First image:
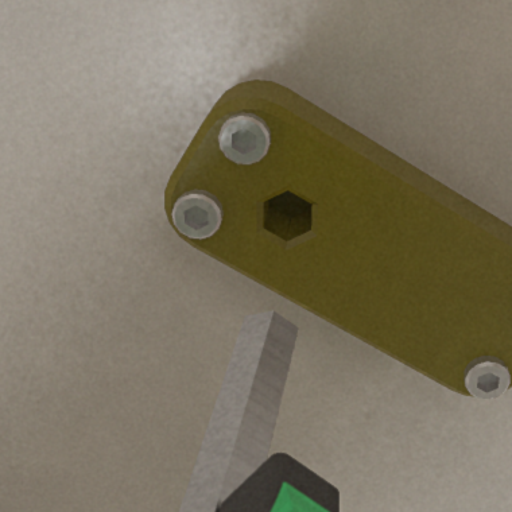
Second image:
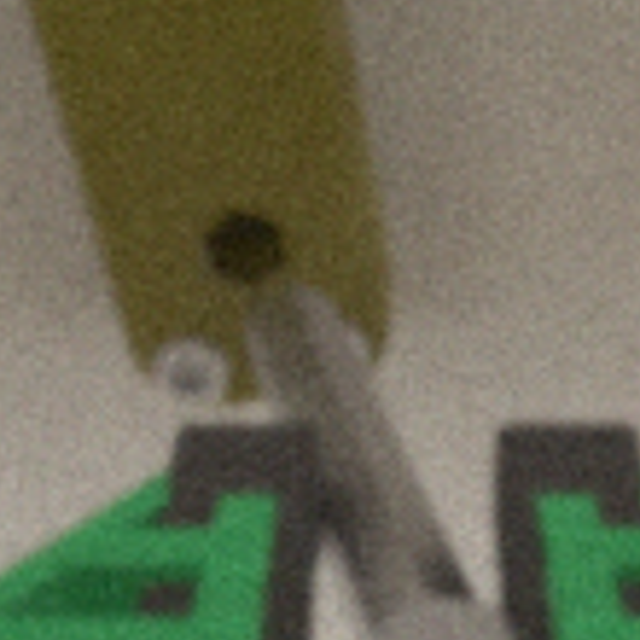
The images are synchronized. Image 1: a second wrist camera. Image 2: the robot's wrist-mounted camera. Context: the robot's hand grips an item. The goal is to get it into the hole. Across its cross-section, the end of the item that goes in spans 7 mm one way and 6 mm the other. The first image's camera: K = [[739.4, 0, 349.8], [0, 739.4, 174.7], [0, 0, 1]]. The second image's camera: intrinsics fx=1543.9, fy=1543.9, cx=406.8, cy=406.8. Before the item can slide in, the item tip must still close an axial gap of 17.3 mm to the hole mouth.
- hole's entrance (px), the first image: (287, 218)
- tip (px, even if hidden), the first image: (270, 329)
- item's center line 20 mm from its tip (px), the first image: (223, 492)
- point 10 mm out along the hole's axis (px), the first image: (280, 252)
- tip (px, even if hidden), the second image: (288, 322)
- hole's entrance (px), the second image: (244, 252)
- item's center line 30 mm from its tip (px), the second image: (389, 559)
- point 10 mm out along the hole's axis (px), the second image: (233, 313)
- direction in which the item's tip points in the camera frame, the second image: [-0.25, -0.48, 0.84]
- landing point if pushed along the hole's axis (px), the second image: (302, 214)
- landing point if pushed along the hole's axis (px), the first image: (283, 259)
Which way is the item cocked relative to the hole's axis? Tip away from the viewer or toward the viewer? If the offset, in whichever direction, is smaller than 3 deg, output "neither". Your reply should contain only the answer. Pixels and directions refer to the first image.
toward
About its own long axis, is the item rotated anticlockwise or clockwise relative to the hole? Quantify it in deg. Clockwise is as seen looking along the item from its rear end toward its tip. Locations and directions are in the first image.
clockwise, 8.6 deg
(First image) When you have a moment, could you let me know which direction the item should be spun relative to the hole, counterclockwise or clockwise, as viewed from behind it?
Counterclockwise
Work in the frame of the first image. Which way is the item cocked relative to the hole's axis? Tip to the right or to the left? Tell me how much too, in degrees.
right, 4.2 deg
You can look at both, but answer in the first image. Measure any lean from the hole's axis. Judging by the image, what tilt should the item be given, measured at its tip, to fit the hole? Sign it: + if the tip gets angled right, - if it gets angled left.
-4.2°
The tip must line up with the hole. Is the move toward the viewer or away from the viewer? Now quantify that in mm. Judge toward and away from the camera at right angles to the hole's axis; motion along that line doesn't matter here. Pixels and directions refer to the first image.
toward, 5.9 mm
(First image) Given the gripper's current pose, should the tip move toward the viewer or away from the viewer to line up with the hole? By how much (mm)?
toward, 5.9 mm
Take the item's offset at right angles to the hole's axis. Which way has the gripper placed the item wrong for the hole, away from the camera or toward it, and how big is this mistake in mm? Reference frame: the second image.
Toward the camera, 4.3 mm.
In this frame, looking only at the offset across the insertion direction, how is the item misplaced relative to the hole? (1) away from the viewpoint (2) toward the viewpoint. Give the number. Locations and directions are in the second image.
2
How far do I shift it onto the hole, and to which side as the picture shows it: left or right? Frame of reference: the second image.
4.1 mm to the left
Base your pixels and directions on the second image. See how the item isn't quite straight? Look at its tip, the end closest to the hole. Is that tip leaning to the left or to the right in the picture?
Left
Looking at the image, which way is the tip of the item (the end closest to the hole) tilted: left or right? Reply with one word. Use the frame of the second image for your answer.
left
